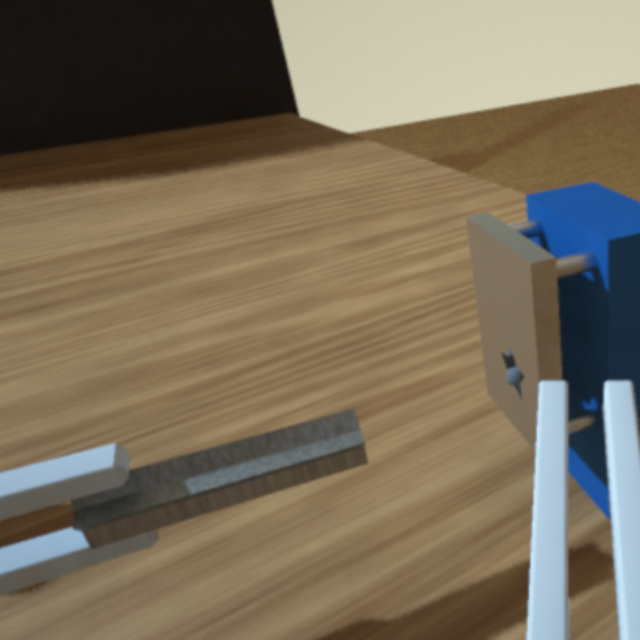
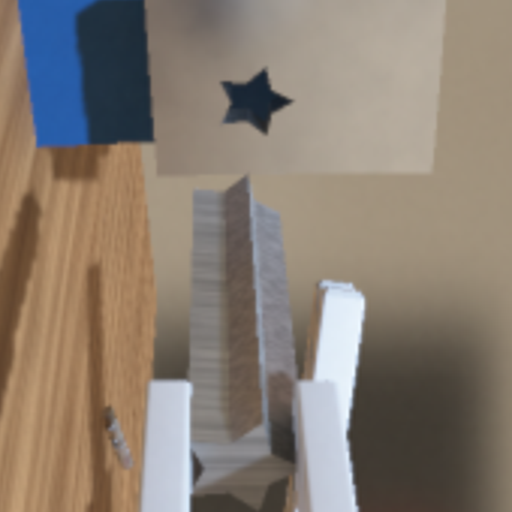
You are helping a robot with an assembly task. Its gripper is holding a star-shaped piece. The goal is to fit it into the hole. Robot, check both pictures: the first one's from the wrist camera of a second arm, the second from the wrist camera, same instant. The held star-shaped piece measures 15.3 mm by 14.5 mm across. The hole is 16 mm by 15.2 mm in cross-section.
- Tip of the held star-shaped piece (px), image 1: [359, 433]
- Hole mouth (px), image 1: [513, 372]
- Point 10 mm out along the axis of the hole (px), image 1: [479, 382]
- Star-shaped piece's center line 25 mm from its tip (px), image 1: [255, 463]
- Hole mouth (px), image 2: [253, 102]
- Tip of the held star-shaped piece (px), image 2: [232, 213]
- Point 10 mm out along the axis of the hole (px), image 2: [254, 124]
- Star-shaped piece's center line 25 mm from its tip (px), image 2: [235, 299]
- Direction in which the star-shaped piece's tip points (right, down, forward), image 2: [0.00, -0.62, 0.78]
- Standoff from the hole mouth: 44 mm
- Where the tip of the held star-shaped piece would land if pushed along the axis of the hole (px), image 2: [232, 101]
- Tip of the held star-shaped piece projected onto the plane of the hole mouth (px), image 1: [514, 384]
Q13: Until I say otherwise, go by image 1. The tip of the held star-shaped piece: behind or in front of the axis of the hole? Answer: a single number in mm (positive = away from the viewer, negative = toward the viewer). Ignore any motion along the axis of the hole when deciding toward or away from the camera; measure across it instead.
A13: 3
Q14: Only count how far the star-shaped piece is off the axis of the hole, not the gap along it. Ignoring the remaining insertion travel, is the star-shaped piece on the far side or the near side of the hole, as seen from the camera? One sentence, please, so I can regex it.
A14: It is on the far side.
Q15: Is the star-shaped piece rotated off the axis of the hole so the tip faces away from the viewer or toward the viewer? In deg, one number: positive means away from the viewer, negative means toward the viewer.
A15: 0
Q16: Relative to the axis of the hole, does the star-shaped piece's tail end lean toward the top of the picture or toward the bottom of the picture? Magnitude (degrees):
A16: Up, 1°
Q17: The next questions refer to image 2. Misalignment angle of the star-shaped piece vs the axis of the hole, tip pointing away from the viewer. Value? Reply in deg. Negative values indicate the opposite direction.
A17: 1
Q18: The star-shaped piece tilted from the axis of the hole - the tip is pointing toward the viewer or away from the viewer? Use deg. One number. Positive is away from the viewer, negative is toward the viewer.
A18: 1
